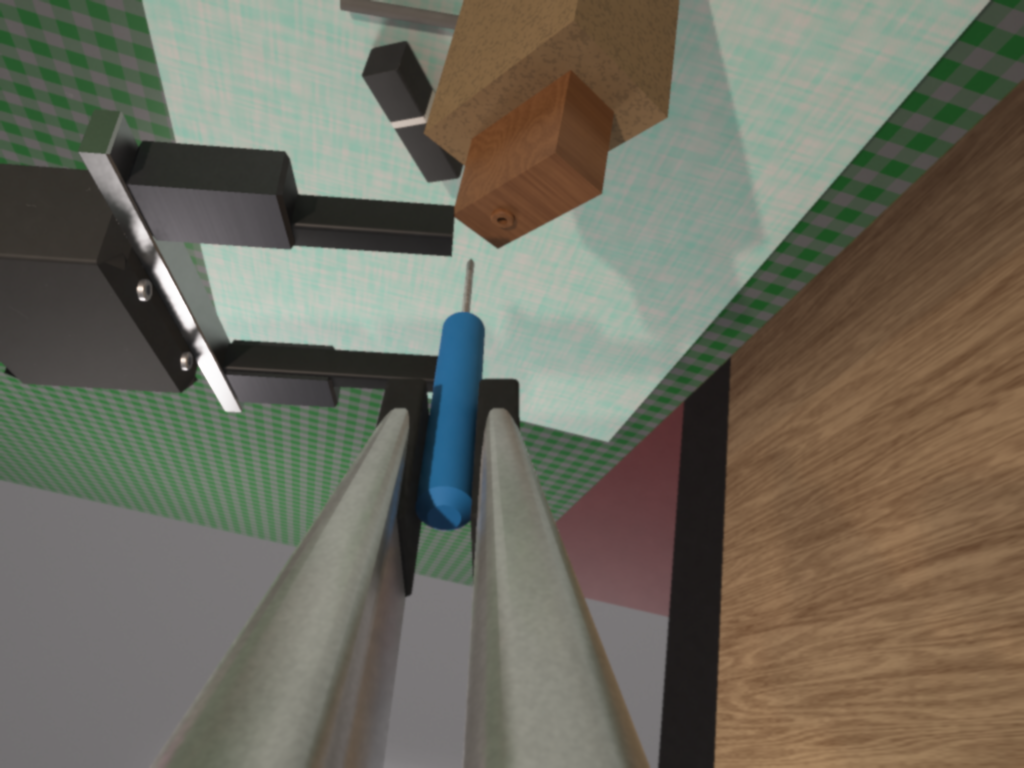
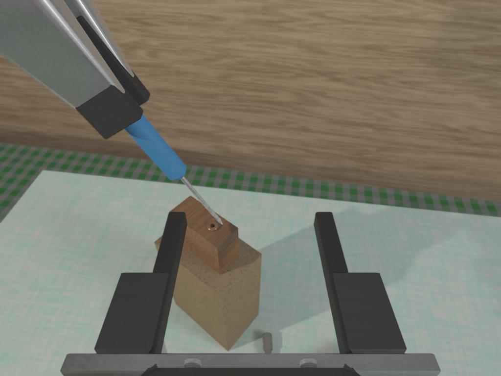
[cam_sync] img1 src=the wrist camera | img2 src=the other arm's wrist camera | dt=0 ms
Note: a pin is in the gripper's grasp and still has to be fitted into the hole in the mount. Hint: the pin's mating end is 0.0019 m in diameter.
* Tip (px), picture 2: (222, 224)
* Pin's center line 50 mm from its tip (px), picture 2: (159, 150)
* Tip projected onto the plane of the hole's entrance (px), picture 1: (477, 231)
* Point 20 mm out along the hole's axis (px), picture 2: (209, 200)
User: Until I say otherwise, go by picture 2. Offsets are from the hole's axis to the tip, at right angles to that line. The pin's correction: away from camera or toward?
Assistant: Away from the camera.
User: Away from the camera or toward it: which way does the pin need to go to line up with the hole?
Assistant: away
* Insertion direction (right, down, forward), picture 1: [0.16, -0.87, 0.46]
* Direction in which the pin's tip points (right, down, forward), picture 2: [0.49, 0.67, 0.56]
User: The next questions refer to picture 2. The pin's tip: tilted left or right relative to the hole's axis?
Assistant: Right
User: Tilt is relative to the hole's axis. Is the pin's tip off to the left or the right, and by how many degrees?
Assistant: The right, 28°
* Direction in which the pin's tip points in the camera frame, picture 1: [0.00, -0.55, 0.84]
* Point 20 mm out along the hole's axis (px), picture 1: (488, 285)
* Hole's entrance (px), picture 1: (502, 220)
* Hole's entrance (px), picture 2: (212, 225)
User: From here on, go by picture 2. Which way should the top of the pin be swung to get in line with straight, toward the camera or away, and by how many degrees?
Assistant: Toward the camera, 12°
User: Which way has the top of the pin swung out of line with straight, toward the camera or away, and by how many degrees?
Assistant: Away from the camera, 12°
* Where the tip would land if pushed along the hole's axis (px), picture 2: (223, 234)
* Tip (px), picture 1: (471, 258)
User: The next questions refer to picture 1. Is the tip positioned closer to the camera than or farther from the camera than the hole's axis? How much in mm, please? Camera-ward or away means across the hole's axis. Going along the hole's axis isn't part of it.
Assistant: Farther, 7 mm
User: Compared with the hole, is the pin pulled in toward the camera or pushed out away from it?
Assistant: Pushed out
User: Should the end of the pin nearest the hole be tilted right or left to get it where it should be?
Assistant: right
